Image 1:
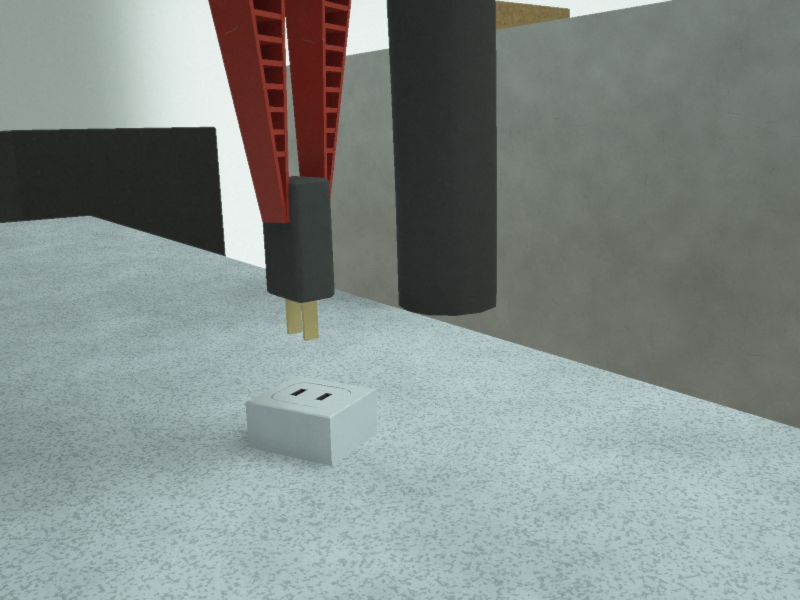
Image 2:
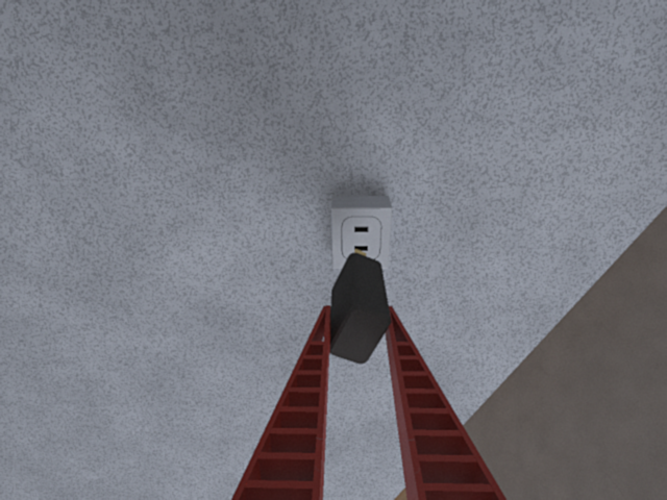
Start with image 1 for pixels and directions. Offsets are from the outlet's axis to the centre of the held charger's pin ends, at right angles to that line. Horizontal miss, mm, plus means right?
-2.1 mm
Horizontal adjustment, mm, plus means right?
2.1 mm
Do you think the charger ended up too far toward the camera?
Yes
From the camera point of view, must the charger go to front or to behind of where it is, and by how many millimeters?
To behind, 3.9 mm
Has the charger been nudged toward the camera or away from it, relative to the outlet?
Toward it
